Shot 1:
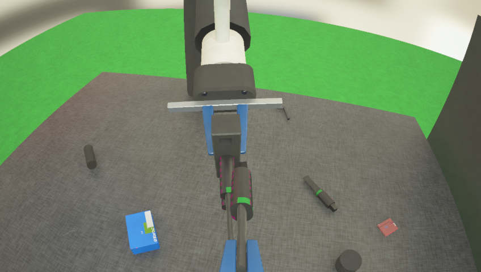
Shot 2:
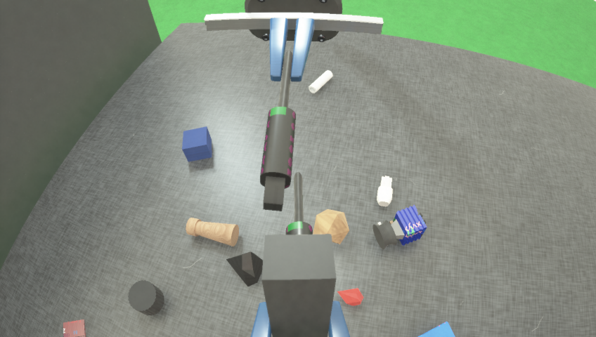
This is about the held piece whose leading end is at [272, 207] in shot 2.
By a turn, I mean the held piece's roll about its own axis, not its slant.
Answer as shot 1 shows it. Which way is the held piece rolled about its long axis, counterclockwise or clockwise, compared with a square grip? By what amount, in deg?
counterclockwise, 7°

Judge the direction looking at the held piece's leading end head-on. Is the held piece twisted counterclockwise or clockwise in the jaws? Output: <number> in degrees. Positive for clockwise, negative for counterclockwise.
7
